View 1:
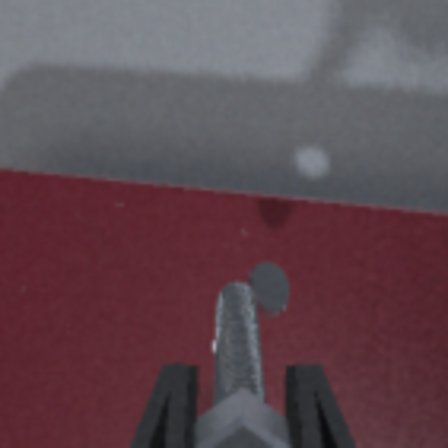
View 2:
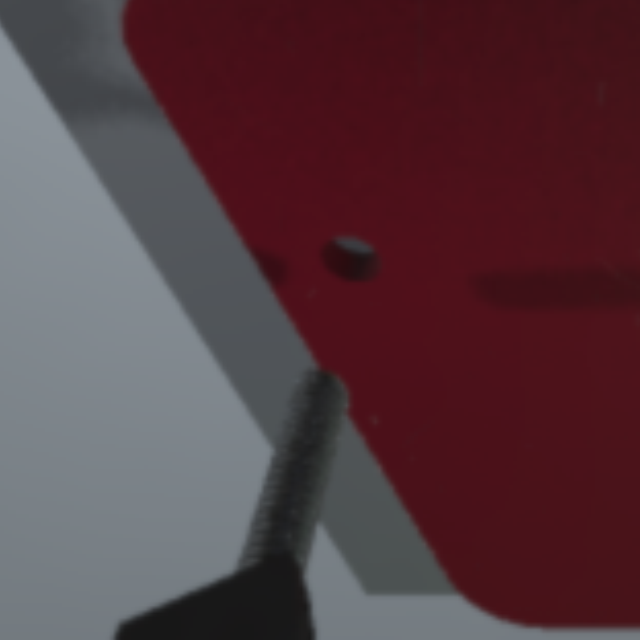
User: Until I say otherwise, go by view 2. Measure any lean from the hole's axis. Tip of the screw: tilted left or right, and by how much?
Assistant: Right by 4°
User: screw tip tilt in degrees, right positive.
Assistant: 4
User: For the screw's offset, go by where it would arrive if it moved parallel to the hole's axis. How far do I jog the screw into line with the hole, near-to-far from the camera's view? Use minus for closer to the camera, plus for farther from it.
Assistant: -1.6 mm
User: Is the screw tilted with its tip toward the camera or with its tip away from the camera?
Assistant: It's tilted 17° with its tip away from the camera.
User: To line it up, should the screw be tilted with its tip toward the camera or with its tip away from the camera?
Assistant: Tilt it 17° with its tip toward the camera.
